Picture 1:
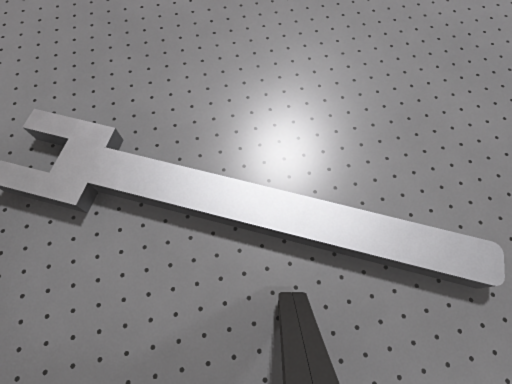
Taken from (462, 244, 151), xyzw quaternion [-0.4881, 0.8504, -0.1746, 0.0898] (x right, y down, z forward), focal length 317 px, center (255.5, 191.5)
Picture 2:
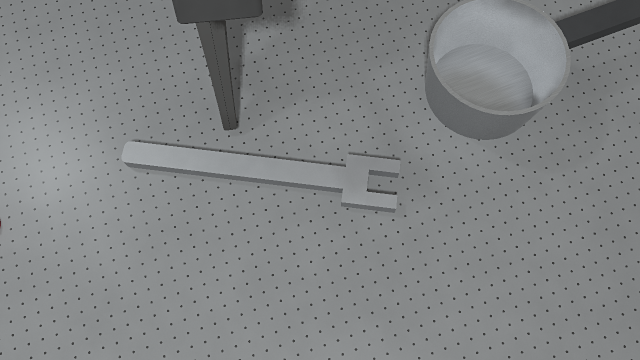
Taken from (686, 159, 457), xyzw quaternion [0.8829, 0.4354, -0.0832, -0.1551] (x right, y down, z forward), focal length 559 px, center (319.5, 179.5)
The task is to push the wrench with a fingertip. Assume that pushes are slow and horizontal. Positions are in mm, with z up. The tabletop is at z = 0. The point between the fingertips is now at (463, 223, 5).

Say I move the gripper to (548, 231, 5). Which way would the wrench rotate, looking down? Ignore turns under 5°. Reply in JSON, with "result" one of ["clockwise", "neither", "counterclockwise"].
{"result": "neither"}
